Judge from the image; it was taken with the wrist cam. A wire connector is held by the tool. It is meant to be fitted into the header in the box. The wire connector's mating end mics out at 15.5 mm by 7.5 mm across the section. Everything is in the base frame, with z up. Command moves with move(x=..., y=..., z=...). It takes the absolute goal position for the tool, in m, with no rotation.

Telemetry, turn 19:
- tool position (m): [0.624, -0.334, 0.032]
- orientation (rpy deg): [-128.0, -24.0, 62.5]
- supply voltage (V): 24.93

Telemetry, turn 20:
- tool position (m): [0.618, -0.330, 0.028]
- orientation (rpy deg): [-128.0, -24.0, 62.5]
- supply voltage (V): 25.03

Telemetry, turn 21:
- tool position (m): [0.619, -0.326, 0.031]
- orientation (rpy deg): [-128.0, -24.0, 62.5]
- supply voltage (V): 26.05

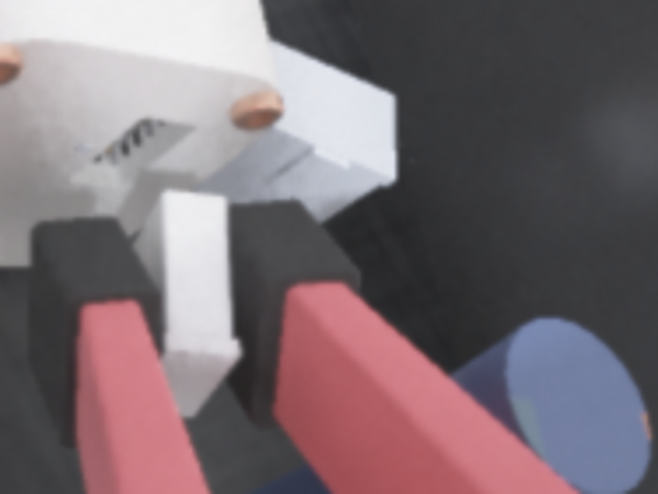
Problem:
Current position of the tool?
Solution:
[0.619, -0.326, 0.031]

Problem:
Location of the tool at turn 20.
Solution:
[0.618, -0.330, 0.028]
